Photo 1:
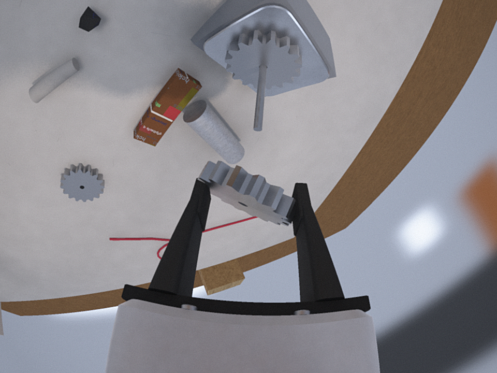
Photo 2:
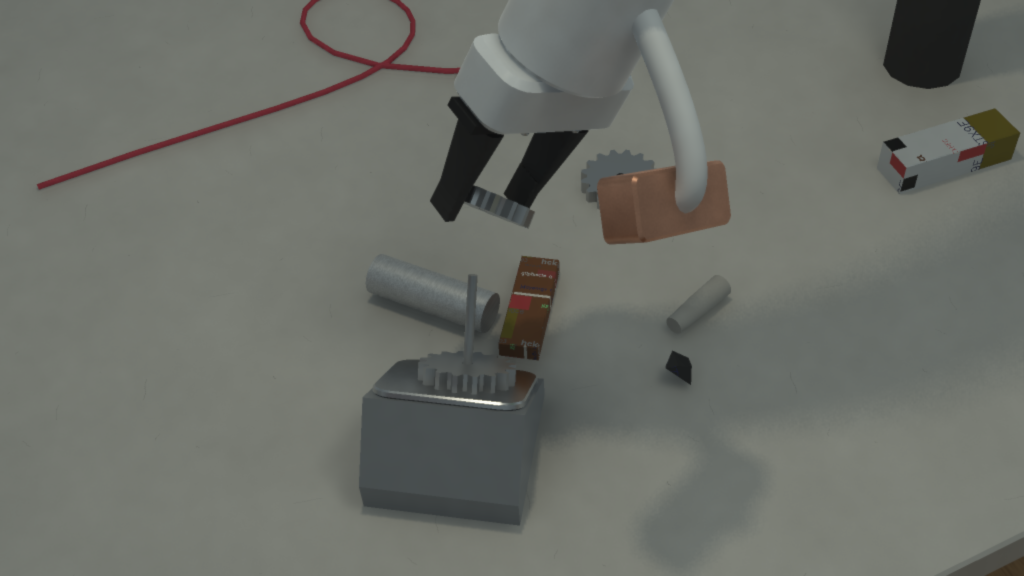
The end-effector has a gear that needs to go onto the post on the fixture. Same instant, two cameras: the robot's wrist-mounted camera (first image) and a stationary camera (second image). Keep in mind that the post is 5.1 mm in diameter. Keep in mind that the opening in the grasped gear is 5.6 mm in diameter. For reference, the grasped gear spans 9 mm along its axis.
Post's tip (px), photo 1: [257, 129]
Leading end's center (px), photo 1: [250, 188]
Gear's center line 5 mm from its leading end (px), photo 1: [246, 196]
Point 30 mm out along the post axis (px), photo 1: [253, 179]
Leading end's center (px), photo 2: [482, 209]
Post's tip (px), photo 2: [472, 274]
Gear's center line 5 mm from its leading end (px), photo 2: [485, 201]
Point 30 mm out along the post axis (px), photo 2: [476, 219]
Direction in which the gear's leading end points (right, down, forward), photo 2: [-0.38, 0.93, 0.02]
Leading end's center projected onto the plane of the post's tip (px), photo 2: [478, 275]
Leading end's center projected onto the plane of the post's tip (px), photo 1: [256, 126]
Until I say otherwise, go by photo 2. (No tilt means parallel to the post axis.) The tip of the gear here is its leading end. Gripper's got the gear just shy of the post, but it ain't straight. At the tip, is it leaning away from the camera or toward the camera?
Toward
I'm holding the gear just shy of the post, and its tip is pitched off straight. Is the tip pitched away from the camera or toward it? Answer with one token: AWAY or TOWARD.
TOWARD
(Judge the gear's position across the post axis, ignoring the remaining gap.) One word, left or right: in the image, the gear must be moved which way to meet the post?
left
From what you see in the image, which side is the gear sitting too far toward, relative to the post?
The right
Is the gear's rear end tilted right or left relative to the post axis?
Right
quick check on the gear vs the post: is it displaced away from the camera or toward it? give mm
toward the camera, 2 mm
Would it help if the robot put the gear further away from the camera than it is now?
Yes
